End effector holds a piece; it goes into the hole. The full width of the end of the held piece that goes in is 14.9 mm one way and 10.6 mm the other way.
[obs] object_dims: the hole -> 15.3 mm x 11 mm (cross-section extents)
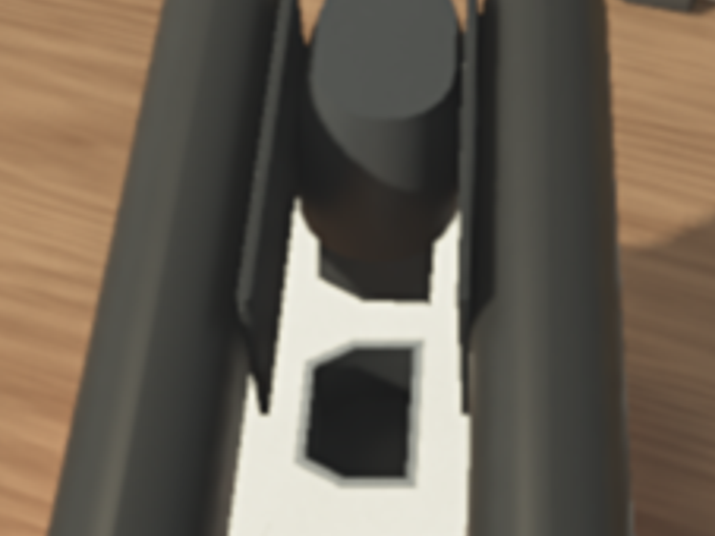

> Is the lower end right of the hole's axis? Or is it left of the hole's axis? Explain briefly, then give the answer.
Lower end at (378, 235), hole at (359, 411)
Gap along the axis ≈ 31.9 mm
Pushed straight in, it lands at (395, 413)
Its miss has a component of 34.8 px right
Scale that way ≈ 9.5 px/mm
Offset = 34.8 / 9.5 = 3.7 mm
=> Right

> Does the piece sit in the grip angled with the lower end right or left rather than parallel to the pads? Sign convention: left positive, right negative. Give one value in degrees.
5

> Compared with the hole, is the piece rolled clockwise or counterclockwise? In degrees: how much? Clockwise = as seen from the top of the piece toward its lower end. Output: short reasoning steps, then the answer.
Across its lower end, its midline runs from (322, 232) to (434, 238)
Matched to the hole, that would run from (322, 232) to (434, 238)
So it's rolled about 0°
=> 0 degrees

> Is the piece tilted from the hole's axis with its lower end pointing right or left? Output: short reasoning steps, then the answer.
Lower end at (378, 235)
20 mm back along its center line: (384, 98)
If it were straight, that would be at (365, 99)
The difference has a component of 18.7 px right
At about 11.57 px/mm, that's 18.7 / 11.57 = 1.6 mm
Its top leans asin(1.6 / 20) = 5° that way, so its lower end points left
=> Left

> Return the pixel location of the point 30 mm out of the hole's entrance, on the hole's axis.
(340, 245)

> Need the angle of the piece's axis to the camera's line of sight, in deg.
35 degrees

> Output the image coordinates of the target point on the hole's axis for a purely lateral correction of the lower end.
(338, 233)
